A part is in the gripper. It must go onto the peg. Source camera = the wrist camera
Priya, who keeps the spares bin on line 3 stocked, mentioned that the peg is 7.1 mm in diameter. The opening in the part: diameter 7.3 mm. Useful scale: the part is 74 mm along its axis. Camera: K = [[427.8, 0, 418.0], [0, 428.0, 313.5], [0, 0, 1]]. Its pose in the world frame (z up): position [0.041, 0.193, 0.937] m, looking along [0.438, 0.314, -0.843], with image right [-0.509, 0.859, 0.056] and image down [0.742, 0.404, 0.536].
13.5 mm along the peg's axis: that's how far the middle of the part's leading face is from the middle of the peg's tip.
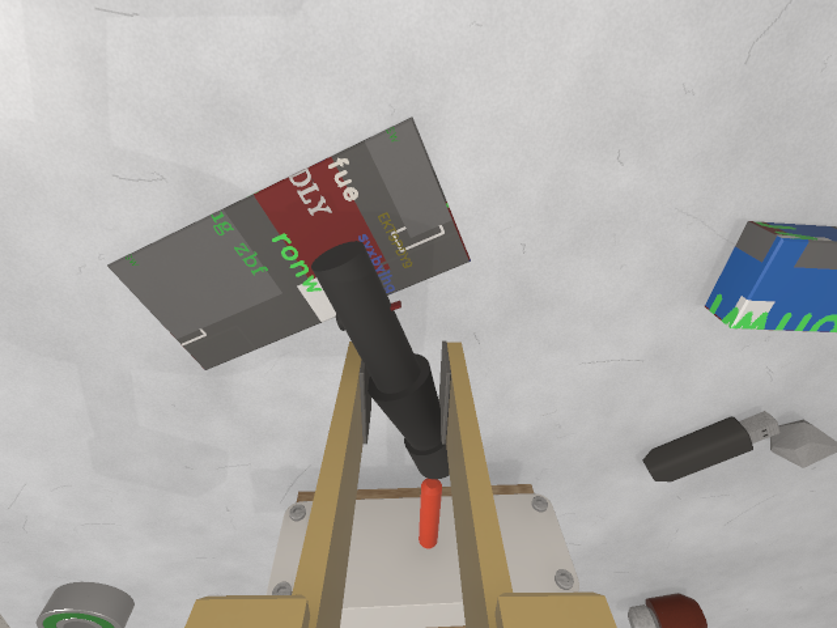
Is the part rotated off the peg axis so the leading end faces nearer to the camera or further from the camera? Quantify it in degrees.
Further, 2.8 deg
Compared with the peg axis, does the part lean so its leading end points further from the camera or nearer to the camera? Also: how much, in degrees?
Further, 2.8 deg
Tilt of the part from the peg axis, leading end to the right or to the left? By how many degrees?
Right, 21.0 deg
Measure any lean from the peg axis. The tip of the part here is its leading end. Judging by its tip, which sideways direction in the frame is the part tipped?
Right
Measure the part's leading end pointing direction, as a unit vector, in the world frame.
[0.64, 0.77, 0.01]
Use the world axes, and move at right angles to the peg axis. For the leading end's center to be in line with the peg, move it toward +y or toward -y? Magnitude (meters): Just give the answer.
-y, 0.0016 m
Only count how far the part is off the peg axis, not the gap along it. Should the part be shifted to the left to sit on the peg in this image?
Yes
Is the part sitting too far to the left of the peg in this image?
No
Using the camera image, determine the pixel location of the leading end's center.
(439, 458)
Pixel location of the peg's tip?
(431, 483)
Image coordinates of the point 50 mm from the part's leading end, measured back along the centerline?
(378, 337)
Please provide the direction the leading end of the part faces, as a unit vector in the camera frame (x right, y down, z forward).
[0.34, 0.79, 0.51]
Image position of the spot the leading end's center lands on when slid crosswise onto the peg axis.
(433, 456)
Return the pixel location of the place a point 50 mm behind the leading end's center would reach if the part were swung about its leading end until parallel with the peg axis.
(450, 326)
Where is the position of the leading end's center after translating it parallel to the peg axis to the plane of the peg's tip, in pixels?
(437, 485)
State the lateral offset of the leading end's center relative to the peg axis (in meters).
0.0021 m
